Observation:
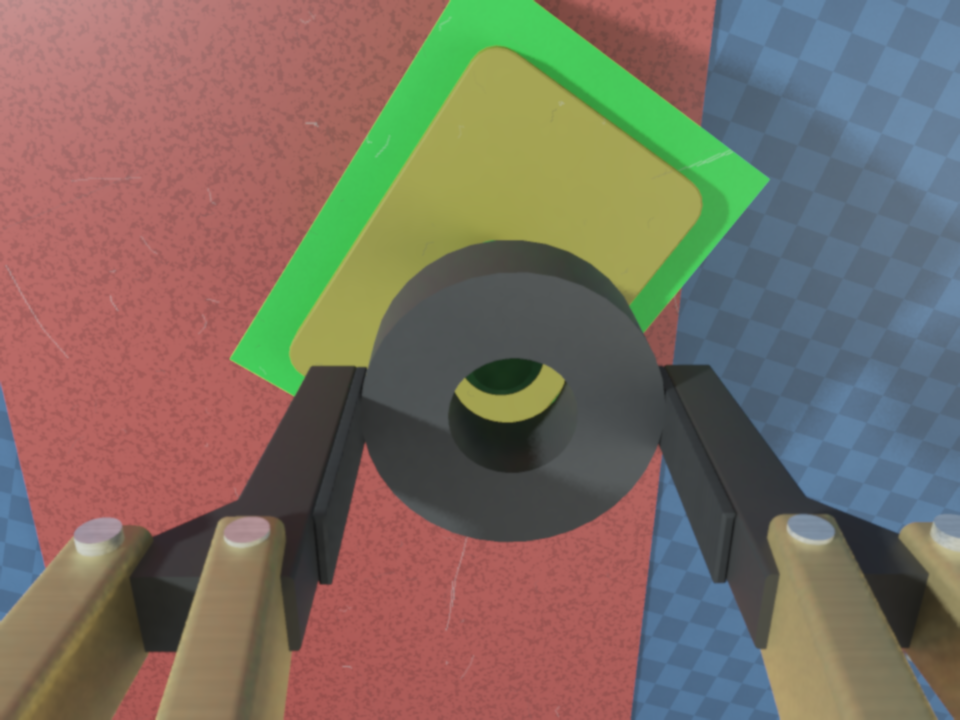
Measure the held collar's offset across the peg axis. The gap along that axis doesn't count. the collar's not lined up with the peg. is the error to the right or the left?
to the right
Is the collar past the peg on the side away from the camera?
Yes
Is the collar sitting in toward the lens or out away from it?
out
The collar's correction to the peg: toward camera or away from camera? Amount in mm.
Toward camera, 1 mm.
